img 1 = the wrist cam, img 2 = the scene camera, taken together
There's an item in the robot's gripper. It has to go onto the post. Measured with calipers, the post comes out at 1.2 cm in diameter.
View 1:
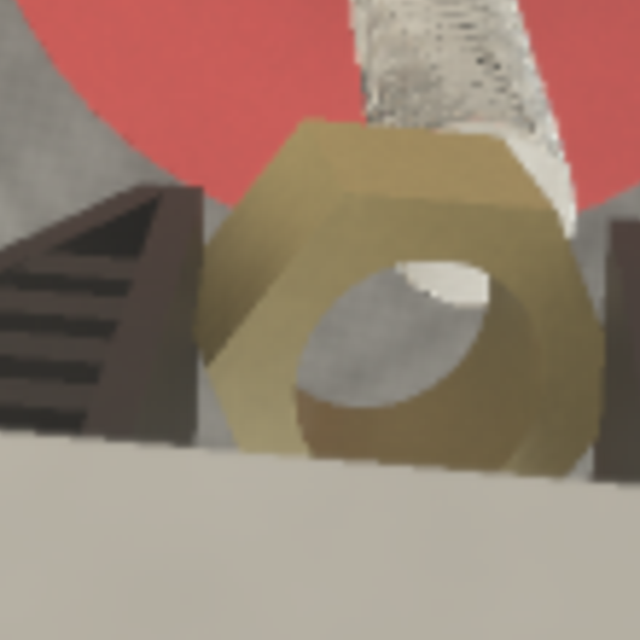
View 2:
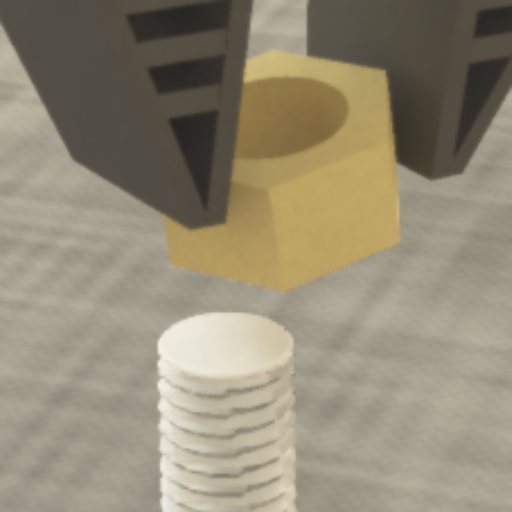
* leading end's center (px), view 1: (373, 294)
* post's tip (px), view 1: (477, 217)
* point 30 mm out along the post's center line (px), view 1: (539, 517)
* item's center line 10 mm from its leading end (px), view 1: (420, 382)
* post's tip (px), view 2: (225, 340)
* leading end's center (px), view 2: (286, 220)
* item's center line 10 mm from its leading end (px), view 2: (271, 119)
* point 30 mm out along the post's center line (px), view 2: (219, 6)
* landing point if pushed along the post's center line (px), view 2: (286, 319)
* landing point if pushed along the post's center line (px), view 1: (365, 215)
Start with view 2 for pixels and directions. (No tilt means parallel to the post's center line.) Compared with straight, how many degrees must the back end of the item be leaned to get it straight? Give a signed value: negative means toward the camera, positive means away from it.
+8°
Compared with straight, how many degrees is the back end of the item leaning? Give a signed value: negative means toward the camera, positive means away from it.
-8°
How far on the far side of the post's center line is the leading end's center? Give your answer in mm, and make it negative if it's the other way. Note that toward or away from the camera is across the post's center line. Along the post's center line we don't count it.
+3.9
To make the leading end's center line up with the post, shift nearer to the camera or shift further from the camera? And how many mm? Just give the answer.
3.9 mm nearer
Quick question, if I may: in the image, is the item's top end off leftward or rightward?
It is off 7° leftward.
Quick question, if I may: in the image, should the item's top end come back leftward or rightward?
It should come back 7° rightward.
